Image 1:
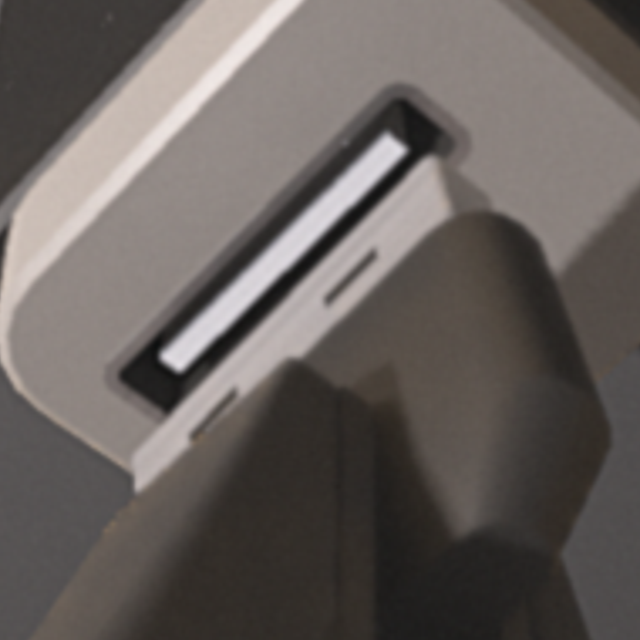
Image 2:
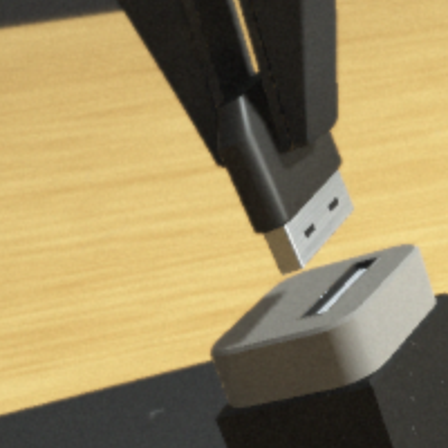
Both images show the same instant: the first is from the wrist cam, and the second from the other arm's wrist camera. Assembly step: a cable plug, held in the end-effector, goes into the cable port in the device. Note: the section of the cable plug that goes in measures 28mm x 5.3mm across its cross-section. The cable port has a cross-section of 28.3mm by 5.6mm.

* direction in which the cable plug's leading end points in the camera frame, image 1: [-0.09, -0.59, 0.80]
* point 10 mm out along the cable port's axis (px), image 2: (323, 239)
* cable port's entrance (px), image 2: (339, 287)
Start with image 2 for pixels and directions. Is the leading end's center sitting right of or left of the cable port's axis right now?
left
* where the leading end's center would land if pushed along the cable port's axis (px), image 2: (335, 290)
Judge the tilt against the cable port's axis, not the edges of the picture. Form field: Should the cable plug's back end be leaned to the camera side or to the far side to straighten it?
The back end should be leaned 2° to the far side.
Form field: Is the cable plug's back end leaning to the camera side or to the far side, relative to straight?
The back end leans 2° to the camera side.
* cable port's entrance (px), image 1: (280, 264)
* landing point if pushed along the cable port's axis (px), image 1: (300, 247)
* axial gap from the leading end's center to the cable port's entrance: 10 mm
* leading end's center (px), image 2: (319, 241)
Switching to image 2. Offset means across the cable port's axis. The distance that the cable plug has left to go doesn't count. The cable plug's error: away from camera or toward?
Toward the camera.
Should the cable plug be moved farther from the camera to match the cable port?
Yes
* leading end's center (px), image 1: (305, 332)
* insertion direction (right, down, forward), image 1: [-0.02, -0.60, 0.80]
